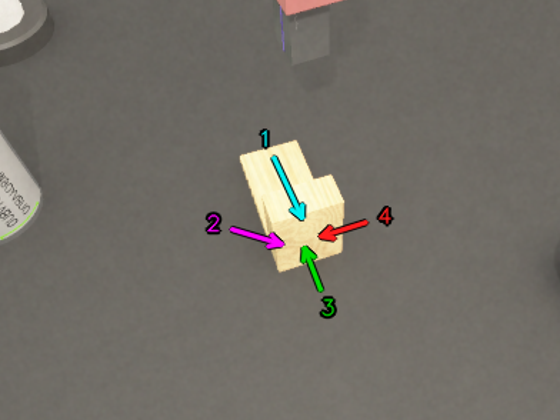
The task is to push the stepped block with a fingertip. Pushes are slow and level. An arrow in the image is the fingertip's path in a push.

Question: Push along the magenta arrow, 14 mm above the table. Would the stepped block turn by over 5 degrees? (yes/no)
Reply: yes

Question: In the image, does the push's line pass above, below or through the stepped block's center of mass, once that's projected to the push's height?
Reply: Below it

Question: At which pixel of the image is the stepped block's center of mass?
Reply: (296, 211)

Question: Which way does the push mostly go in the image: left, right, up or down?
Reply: right

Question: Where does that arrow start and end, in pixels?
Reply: From (232, 229) to (281, 243)
